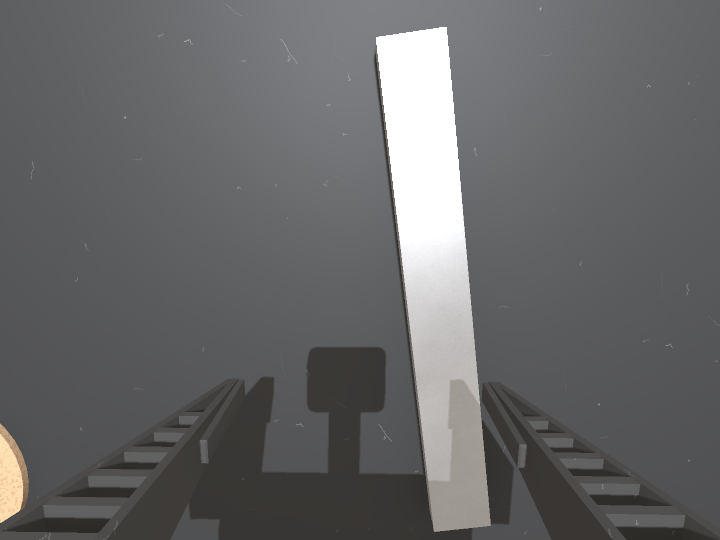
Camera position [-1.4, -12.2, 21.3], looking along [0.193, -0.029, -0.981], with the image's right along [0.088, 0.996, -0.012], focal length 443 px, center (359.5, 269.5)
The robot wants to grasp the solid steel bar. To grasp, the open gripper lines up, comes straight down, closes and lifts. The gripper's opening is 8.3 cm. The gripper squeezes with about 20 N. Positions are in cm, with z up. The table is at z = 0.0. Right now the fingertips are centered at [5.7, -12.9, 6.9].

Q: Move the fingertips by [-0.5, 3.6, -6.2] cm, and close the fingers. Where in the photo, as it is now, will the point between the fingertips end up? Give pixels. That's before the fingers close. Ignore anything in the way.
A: [437, 315]

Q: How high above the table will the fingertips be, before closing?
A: 0.6 cm

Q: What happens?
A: It's held firmly, and lifts cleanly.
